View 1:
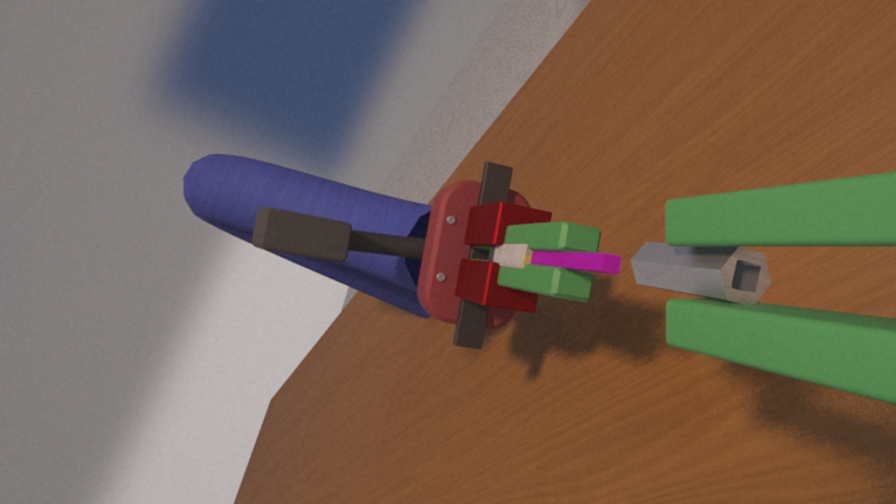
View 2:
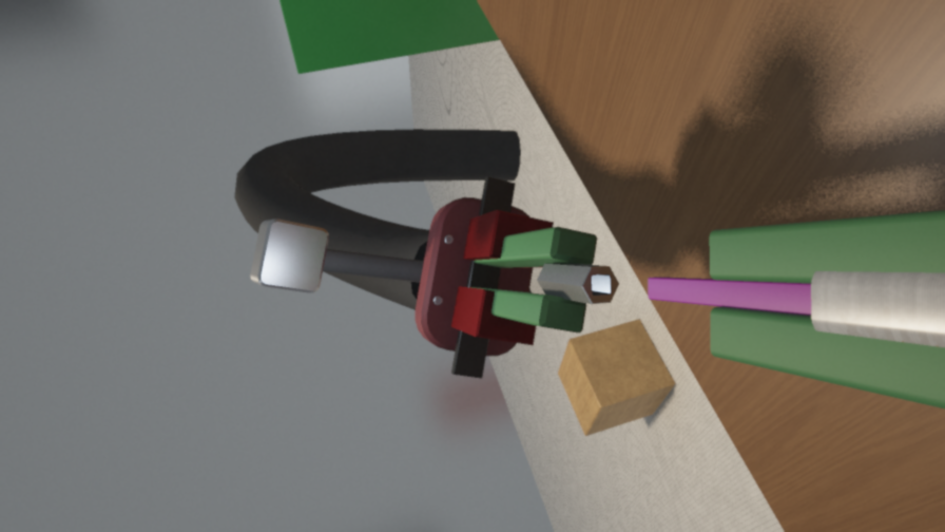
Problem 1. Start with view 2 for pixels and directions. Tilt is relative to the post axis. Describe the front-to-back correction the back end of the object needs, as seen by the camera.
Leaning away from the camera
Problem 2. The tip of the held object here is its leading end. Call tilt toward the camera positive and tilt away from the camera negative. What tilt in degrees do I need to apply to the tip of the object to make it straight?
+2°
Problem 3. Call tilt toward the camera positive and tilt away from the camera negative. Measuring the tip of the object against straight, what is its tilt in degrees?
-2°
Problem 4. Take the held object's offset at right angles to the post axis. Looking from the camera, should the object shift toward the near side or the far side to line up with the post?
Far side
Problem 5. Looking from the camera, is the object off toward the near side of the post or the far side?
Near side
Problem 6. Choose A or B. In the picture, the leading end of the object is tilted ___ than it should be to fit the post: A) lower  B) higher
A
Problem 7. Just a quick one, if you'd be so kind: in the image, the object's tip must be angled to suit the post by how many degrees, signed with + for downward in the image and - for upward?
-2°
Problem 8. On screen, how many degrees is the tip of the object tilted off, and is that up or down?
2°, down
